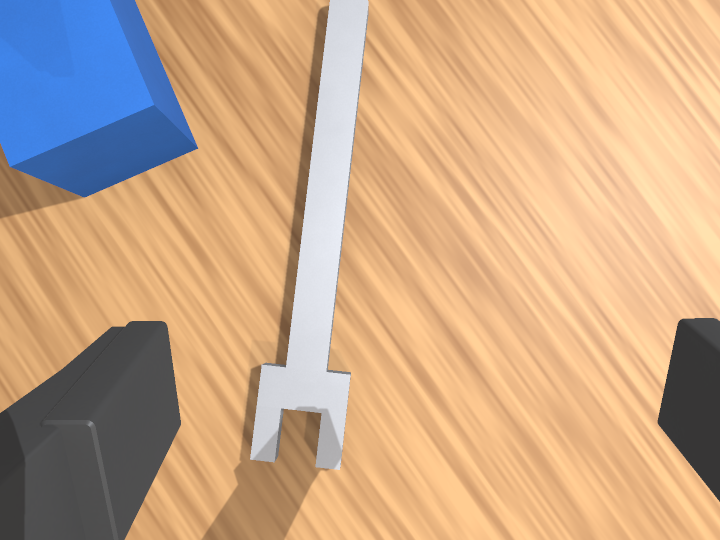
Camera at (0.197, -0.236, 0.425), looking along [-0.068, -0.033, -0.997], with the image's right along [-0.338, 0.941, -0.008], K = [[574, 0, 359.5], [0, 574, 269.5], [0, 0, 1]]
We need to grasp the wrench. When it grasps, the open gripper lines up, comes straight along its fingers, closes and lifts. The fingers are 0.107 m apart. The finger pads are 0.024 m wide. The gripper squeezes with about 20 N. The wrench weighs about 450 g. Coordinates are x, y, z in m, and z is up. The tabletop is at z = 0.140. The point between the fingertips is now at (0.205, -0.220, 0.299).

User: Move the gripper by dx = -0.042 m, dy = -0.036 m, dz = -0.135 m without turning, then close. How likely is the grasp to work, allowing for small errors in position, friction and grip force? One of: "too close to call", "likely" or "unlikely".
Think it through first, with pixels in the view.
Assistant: Open fingertips: (232, 230) and (465, 228)
Their height above the table: 0.024 m
Way in: clear.
Between the pads: nothing. They close 0.008 m short of it.
Answer: unlikely

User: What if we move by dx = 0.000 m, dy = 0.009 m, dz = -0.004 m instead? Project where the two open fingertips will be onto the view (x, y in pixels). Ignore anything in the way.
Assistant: (217, 386) and (694, 384)

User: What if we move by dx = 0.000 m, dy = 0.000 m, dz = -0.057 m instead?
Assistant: (233, 356) and (571, 355)

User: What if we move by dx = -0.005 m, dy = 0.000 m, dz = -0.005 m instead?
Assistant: (190, 351) and (661, 349)

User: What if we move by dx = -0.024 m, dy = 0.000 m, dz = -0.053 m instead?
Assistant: (258, 284) and (600, 282)
